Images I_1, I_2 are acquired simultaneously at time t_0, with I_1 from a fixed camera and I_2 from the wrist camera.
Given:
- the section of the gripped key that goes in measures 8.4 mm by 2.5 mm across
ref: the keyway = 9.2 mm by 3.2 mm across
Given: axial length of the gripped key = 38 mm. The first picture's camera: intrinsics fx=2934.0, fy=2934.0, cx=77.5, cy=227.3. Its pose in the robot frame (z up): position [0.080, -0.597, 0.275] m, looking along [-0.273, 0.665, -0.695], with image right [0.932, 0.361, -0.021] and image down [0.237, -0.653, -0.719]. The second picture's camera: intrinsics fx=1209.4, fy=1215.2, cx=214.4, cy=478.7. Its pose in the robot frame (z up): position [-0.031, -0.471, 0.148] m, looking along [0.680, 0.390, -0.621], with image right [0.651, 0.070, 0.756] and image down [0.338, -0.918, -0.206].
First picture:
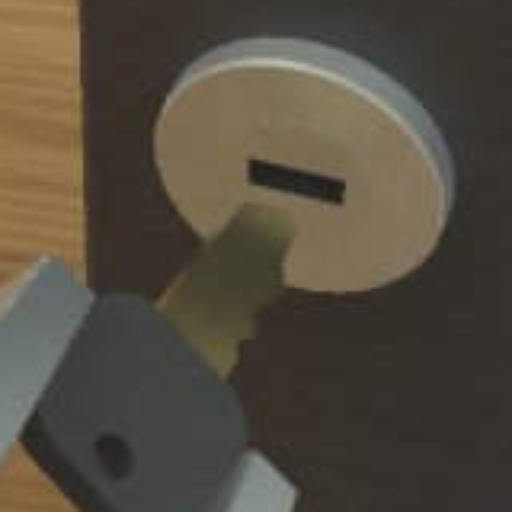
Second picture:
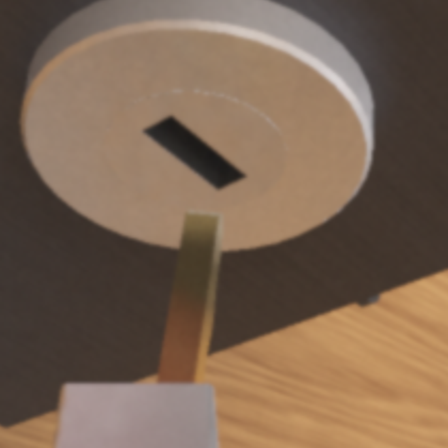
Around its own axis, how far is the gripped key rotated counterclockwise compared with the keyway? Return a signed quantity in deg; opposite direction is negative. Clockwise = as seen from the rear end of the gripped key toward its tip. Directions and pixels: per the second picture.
-41
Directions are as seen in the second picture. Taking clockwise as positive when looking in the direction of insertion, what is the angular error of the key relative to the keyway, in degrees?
41°
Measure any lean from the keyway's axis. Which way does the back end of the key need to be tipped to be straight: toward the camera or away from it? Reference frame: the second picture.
The back end needs to be tipped away from the camera.
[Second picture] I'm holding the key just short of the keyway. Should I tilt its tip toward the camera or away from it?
Toward the camera.
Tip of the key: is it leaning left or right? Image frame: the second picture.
Right.
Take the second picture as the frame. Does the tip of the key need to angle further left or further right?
Further left
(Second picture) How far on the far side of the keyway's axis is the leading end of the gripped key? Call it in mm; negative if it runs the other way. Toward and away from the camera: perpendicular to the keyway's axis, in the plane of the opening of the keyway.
-0.3
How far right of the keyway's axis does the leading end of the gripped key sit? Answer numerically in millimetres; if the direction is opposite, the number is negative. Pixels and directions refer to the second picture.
1.4
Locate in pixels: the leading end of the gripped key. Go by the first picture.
(281, 221)
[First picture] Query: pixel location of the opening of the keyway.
(296, 181)
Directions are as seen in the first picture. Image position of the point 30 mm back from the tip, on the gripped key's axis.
(123, 432)
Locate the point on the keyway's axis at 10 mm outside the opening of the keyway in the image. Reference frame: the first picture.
(260, 254)
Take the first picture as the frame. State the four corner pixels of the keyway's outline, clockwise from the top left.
(248, 157), (345, 180), (344, 206), (247, 183)
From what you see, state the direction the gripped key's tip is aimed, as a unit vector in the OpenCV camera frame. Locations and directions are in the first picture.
[0.48, -0.58, 0.66]
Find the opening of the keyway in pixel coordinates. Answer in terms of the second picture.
(195, 153)
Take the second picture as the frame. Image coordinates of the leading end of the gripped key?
(206, 223)
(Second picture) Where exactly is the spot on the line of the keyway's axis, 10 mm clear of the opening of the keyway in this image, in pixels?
(185, 261)
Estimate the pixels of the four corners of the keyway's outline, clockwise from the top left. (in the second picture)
(140, 130), (171, 114), (248, 176), (217, 190)
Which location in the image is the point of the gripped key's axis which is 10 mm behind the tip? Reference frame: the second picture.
(190, 326)
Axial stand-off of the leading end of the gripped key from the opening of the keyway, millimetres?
6.6 mm
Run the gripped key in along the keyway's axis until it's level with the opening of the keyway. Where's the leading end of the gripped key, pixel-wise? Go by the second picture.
(212, 153)
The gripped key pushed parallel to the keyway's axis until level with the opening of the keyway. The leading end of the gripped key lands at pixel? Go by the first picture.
(304, 174)
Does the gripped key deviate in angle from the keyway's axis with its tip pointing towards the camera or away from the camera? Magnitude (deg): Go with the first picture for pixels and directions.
away, 1°
